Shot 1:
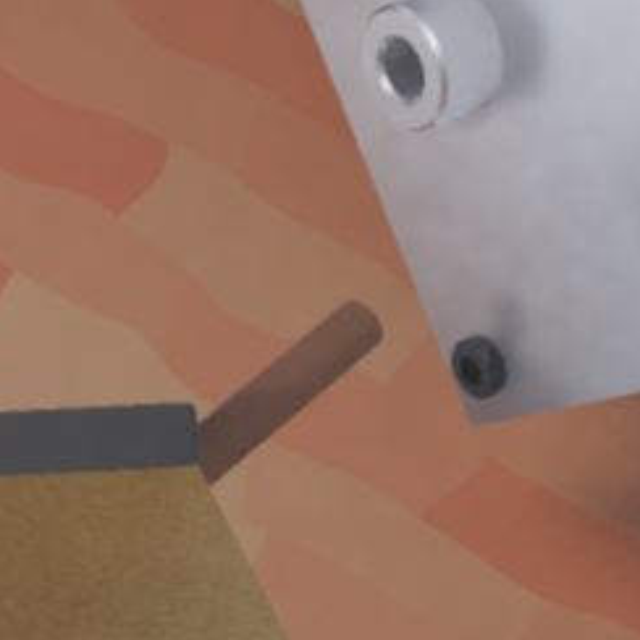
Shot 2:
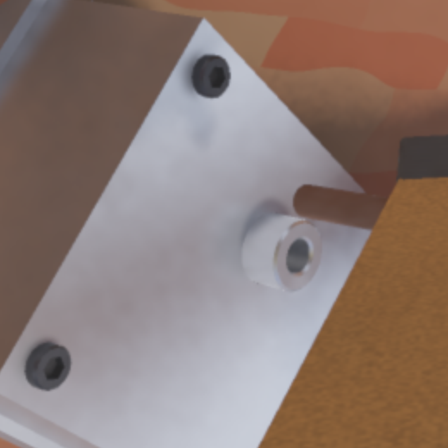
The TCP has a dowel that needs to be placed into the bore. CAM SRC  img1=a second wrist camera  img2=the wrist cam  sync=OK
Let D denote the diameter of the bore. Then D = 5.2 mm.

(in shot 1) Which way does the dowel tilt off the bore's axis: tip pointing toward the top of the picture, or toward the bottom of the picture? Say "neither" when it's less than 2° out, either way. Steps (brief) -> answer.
Tip at [362, 323]
10 mm back along its center line: [281, 390]
If it were straight, that would be at [265, 367]
The difference has a component of 27.4 px toward the bottom of the picture
At about 12.62 px/mm, that's 27.4 / 12.62 = 2.2 mm
Its tail end leans asin(2.2 / 10) = 13° that way, so its tip points toward the top of the picture
=> up

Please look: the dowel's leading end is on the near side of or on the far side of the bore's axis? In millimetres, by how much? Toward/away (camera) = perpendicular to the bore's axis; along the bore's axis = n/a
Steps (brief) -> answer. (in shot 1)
Shot 1: tip at [362, 323], bore at [400, 70]
Shot 2: tip at [306, 200], bore at [300, 256]
Let g be the gap along the axis, d the offset away from shot 1's camera, and s the offset downward in shot 1
s ≈ 17.6 mm
In shot 1 it looks 9.5 mm out along the axis: 0.8 g + 0.6 d - 0.04 s = 9.5
In shot 2 it looks -7.2 mm across the axis (down is positive): -0.95 d - 0.31 s = -7.2
Solving: g = 11.4 mm, d = 1.8 mm
=> far side, 1.8 mm

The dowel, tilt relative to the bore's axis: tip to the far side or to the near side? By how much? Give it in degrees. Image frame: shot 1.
far side, 3°

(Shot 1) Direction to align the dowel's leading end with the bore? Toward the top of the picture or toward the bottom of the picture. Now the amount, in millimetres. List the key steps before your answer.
Tip at [362, 323], bore at [400, 70]
Gap along the axis ≈ 11.5 mm
Pushed straight in, it lands at [467, 274]
Its miss has a component of 214.4 px toward the bottom of the picture
Scale that way ≈ 12.15 px/mm
Offset = 214.4 / 12.15 = 17.6 mm
=> up, 17.6 mm
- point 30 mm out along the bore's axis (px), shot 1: [99, 188]
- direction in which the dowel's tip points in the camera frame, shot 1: [0.69, -0.59, 0.43]
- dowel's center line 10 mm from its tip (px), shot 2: [356, 209]
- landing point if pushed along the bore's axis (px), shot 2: [240, 185]

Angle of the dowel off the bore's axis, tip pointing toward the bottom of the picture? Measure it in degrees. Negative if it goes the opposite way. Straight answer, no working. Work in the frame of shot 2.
1

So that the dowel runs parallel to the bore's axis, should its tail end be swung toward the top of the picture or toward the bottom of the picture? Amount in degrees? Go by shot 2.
down, 1°
